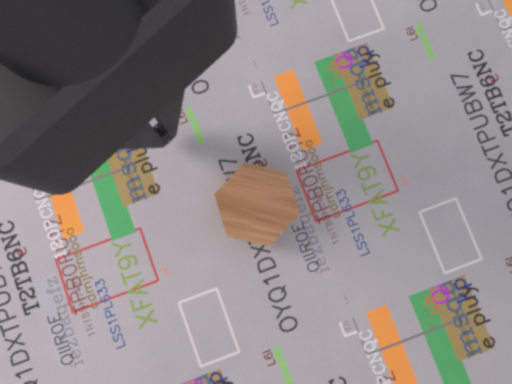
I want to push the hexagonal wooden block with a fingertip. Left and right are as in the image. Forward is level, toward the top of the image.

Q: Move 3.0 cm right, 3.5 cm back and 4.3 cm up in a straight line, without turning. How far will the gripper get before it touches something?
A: All the way
